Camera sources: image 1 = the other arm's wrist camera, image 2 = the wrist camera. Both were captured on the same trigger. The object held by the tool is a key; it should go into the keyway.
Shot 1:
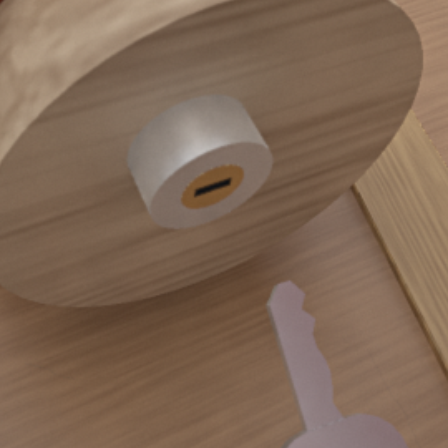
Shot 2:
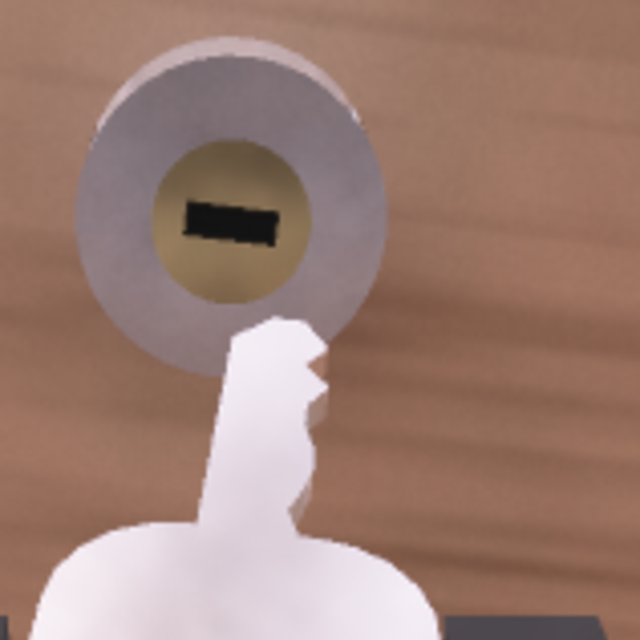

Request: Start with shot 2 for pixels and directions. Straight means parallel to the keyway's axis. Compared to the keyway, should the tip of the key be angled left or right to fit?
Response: Left.

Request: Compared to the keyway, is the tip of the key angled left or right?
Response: Right.

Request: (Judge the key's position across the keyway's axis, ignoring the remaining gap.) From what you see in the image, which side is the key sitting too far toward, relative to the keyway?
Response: The right

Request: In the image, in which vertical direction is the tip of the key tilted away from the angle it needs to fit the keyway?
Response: Up

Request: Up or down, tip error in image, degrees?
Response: Up 20°

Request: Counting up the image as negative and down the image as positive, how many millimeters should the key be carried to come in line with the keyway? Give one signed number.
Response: -3.6 mm
